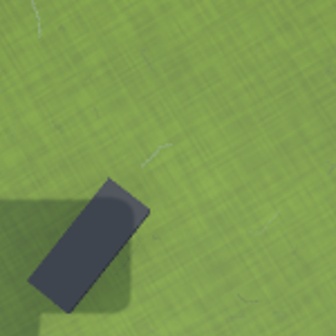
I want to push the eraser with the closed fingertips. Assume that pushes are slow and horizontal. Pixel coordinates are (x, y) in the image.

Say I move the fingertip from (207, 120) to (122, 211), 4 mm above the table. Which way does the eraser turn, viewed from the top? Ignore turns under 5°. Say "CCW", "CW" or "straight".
straight
